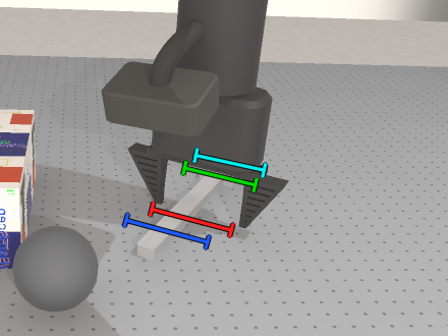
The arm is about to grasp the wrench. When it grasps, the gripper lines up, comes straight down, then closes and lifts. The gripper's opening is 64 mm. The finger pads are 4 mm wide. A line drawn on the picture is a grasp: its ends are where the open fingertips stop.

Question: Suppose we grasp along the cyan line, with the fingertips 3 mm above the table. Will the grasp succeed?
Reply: No
